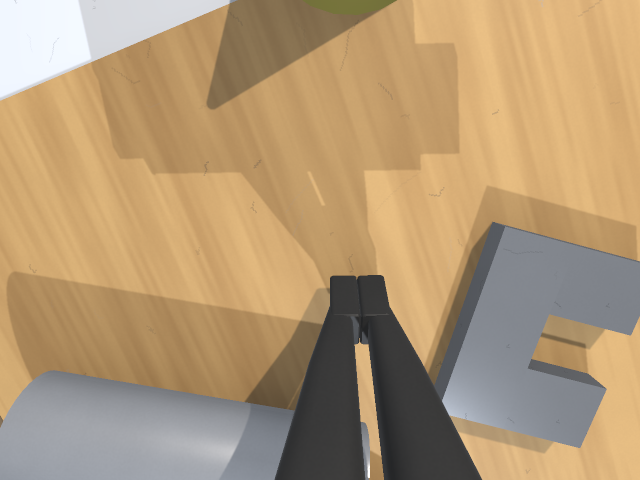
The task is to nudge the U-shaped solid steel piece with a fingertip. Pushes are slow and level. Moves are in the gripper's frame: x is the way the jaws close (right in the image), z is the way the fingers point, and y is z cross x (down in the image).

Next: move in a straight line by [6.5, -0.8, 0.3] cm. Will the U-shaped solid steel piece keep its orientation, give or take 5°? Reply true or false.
false

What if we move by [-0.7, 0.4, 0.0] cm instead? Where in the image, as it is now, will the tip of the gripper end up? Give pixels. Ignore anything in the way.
[337, 297]
